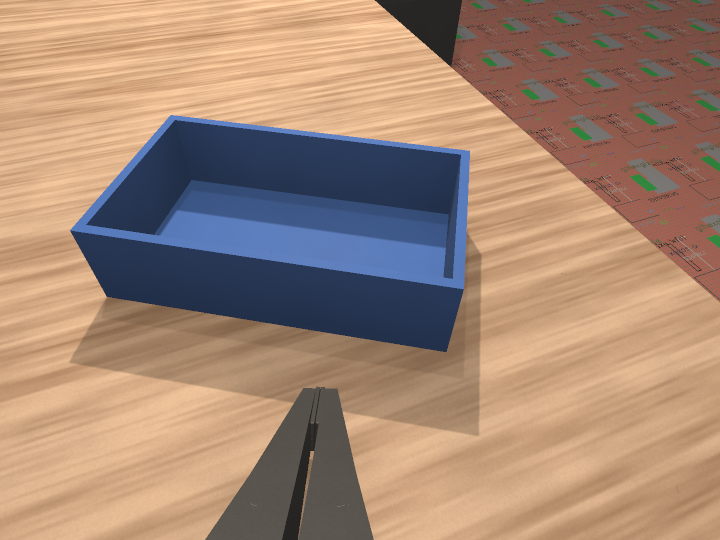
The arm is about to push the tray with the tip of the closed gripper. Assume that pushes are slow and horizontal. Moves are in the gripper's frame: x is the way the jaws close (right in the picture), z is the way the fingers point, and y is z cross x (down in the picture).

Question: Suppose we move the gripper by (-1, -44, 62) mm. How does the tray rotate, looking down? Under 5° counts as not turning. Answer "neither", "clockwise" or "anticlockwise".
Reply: anticlockwise

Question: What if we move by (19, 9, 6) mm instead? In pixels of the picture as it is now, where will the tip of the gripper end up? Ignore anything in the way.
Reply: (375, 416)

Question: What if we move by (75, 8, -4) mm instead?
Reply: (548, 433)

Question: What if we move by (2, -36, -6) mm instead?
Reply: (327, 299)

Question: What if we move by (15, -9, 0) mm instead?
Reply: (366, 374)
